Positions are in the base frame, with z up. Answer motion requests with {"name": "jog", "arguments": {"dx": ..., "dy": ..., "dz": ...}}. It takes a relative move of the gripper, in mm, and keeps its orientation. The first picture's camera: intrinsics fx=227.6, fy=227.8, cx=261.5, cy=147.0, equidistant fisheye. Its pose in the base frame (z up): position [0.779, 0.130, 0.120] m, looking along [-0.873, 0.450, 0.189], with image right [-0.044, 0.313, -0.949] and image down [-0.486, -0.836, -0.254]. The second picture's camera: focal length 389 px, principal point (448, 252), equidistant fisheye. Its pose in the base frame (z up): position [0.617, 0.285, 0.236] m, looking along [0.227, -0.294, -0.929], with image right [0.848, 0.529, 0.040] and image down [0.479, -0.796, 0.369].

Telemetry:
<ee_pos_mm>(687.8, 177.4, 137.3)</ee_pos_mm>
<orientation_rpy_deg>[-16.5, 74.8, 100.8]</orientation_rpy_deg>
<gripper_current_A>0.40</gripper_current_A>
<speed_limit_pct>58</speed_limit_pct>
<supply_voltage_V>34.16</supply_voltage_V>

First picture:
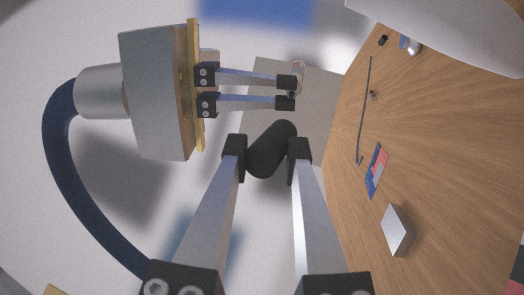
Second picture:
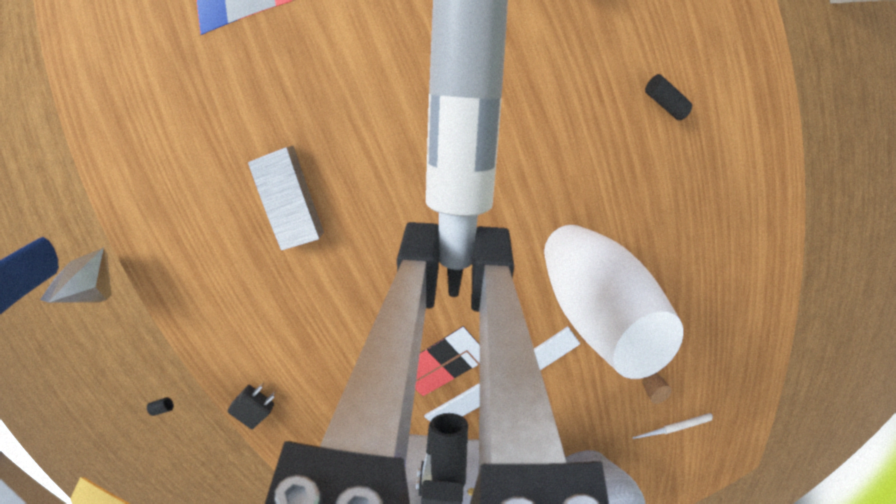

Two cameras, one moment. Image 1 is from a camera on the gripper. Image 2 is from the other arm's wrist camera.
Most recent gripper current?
0.40 A
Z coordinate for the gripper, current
137.3 mm
